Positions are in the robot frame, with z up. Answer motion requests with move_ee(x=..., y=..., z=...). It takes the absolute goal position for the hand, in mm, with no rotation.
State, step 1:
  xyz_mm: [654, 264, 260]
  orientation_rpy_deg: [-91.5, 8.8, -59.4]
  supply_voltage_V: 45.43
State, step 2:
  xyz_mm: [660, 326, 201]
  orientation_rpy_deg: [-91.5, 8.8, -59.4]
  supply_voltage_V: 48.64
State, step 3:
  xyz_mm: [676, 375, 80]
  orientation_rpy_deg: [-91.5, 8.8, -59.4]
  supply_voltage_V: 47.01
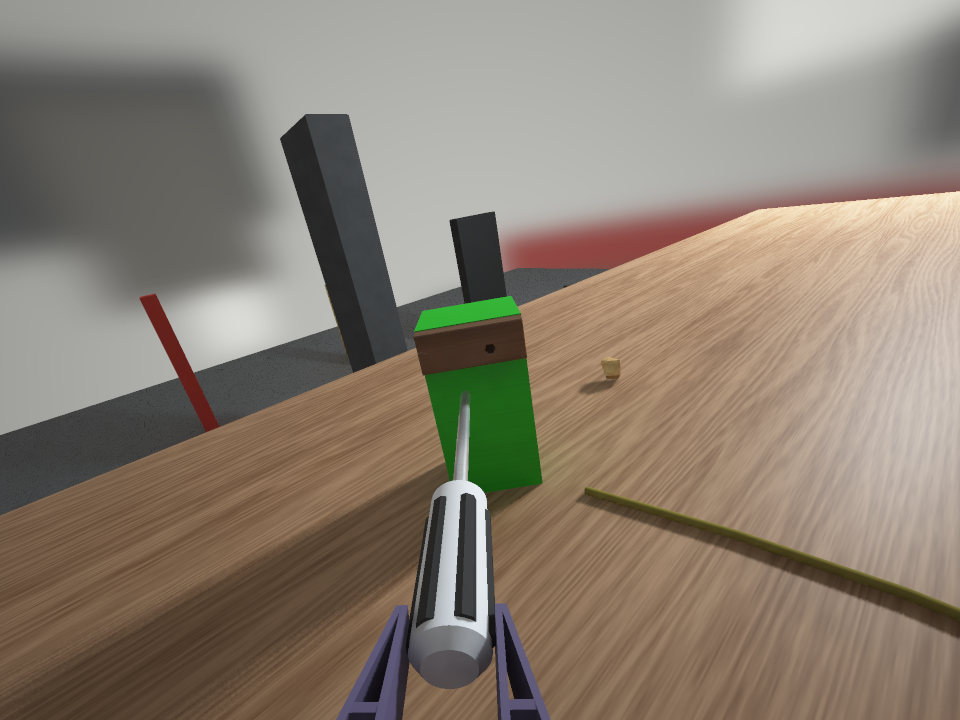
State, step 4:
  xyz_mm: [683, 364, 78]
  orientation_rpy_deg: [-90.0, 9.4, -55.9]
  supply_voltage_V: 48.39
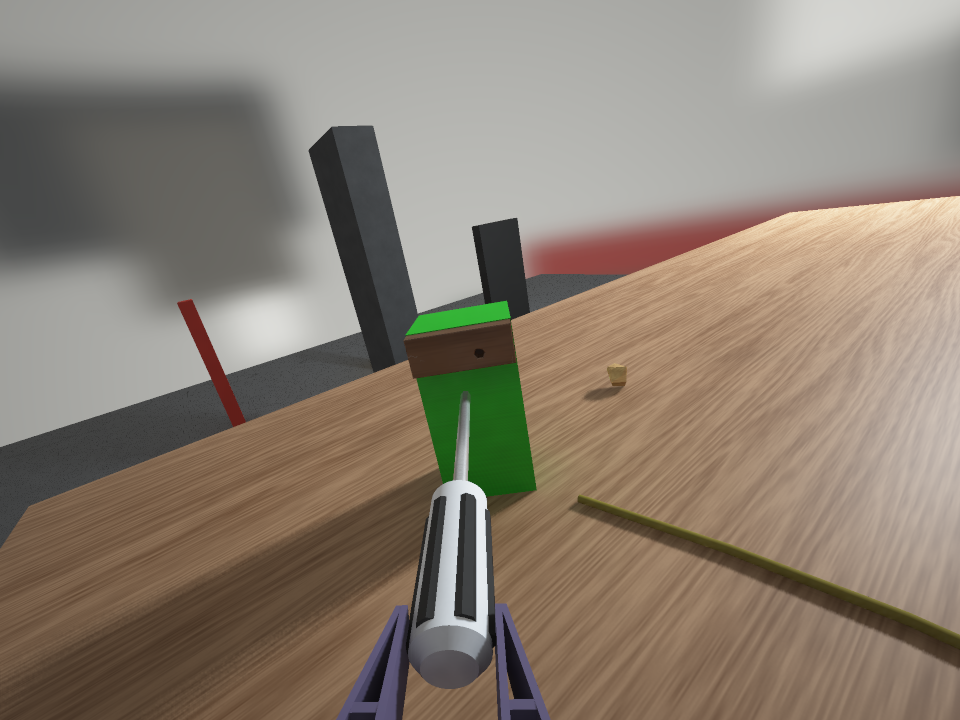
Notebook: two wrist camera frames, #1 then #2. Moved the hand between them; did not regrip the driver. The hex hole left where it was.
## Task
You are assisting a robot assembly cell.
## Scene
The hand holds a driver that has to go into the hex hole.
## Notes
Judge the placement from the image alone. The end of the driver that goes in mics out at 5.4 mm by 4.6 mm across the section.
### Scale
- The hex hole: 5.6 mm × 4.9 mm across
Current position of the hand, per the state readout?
[683, 364, 78]
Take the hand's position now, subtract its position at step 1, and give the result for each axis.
[29, 100, -182]
